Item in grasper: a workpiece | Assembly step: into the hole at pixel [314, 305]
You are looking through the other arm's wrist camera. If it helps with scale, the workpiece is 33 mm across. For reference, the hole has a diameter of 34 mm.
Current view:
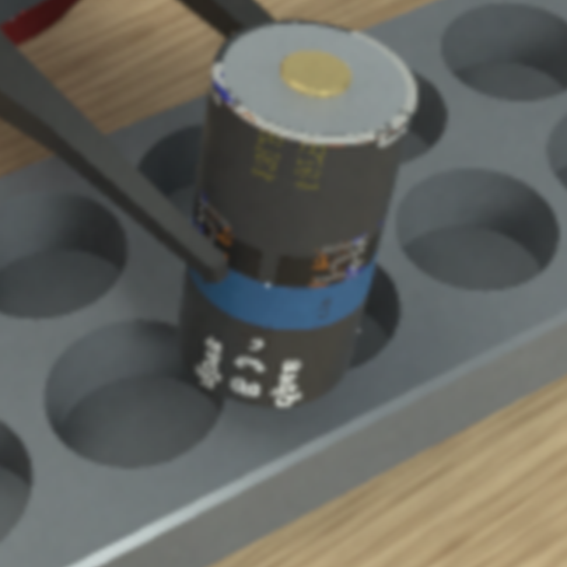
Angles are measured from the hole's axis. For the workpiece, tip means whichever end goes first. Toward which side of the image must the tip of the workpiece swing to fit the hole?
Right
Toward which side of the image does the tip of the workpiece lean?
Left
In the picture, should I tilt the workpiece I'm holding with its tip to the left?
No
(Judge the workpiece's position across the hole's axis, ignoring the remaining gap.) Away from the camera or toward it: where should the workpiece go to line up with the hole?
Away from it
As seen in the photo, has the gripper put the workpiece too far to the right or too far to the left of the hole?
It has put it too far to the left.
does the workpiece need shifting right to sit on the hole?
yes
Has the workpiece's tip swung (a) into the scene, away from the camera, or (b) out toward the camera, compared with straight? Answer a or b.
b
